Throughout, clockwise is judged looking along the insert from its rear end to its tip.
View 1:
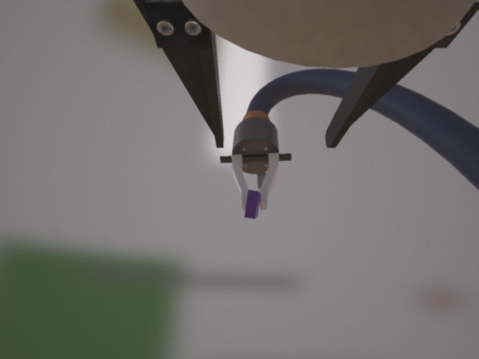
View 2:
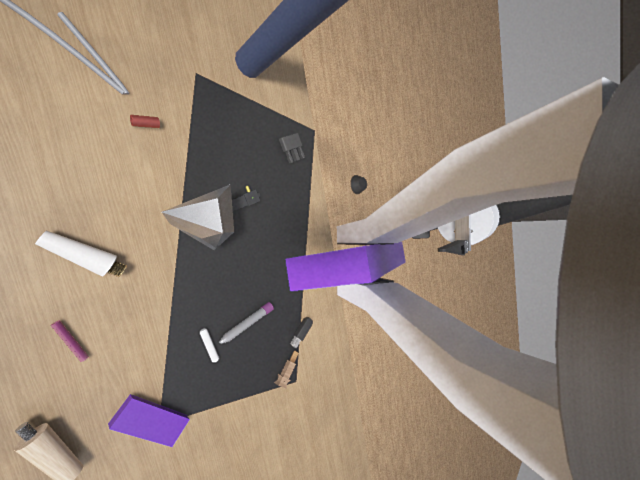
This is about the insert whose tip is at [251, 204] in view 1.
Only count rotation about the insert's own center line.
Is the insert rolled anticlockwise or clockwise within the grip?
Anticlockwise
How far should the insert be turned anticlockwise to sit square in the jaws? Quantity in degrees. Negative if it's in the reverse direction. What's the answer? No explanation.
-9.3
